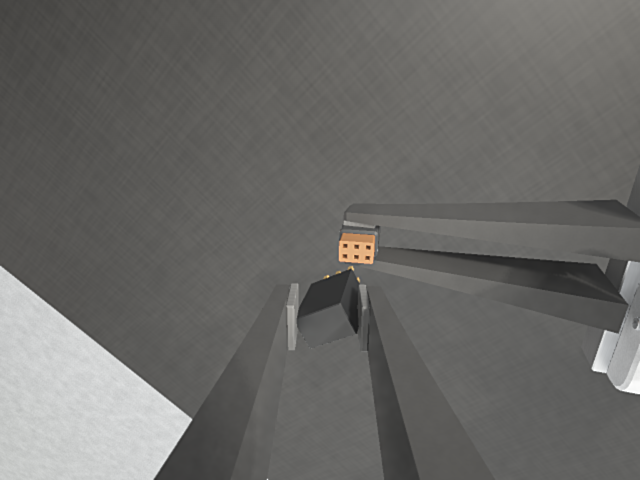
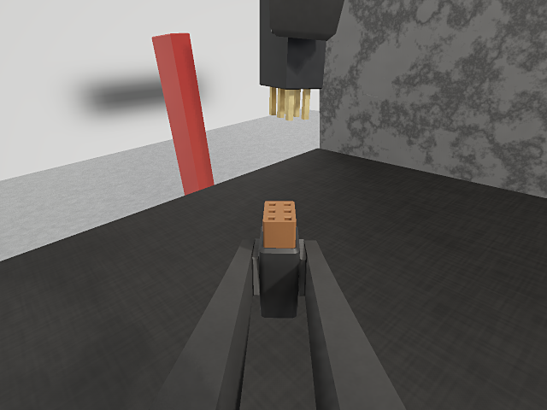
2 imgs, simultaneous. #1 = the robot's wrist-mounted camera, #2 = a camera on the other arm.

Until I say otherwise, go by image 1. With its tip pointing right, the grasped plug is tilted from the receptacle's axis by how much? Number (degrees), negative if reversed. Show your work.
Tip at (342, 278)
30 mm back along its center line: (325, 323)
If it were straight, that would be at (328, 325)
The difference has a component of 2.9 px left
At about 3.32 px/mm, that's 2.9 / 3.32 = 0.9 mm
Its rear end leans asin(0.9 / 30) = 2° that way, so its tip points right
Answer: 2
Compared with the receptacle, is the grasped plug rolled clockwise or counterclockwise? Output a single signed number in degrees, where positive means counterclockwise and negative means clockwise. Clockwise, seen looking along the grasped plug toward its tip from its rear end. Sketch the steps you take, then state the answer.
Across its tip, its midline runs from (328, 283) to (356, 273)
Matched to the receptacle, that would run from (326, 276) to (357, 280)
So it's rolled about 28° counterclockwise
Answer: 28
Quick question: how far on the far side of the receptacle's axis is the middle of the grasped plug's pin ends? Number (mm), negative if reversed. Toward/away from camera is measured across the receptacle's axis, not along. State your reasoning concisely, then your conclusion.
Image 1: tip at (342, 278), receptacle at (356, 252)
Image 2: tip at (288, 116), receptacle at (279, 210)
Let g be the gap along the axis, d the offset away from image 1's camera, and s the offset to the right in image 1
s ≈ -2.7 mm
In image 1 it looks 10.8 mm out along the axis: 0.42 g + 0.91 d + 0.02 s = 10.8
In image 2 it looks 27.4 mm out along the axis: 0.9 g + 0.09 d - 0.43 s = 27.4
Solving: g = 29.3 mm, d = -1.6 mm
Answer: -1.6
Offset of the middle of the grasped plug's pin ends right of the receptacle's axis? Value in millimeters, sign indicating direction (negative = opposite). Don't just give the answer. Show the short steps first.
Tip at (342, 278), receptacle at (356, 252)
Gap along the axis ≈ 29.4 mm
Pushed straight in, it lands at (351, 247)
Its miss has a component of 6.0 px left
Scale that way ≈ 2.26 px/mm
Offset = 6.0 / 2.26 = 2.7 mm
Answer: -2.7
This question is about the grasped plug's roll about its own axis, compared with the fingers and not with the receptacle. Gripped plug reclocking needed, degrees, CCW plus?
-28°
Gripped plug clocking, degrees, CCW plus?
+28°
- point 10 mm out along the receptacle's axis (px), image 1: (353, 262)
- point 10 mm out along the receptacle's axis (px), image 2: (279, 182)
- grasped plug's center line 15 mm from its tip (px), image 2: (290, 60)
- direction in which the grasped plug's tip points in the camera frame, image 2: [-0.02, 0.91, 0.41]
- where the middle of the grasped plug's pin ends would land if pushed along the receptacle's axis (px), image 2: (286, 208)
